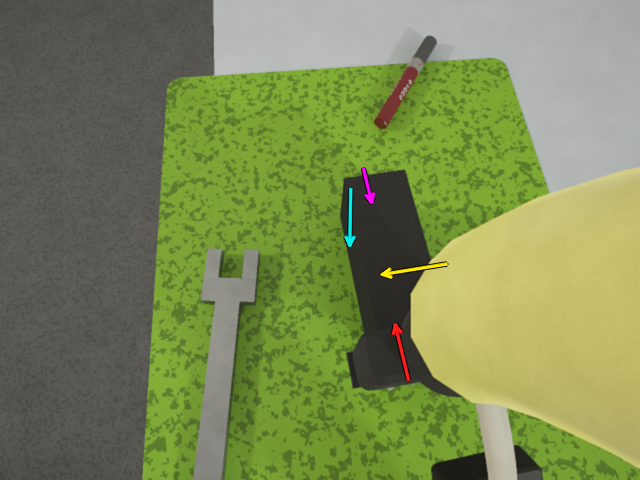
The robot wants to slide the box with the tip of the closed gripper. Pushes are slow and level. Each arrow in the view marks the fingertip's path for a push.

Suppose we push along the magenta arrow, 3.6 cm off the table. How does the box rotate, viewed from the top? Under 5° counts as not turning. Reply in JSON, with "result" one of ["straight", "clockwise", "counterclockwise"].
{"result": "straight"}
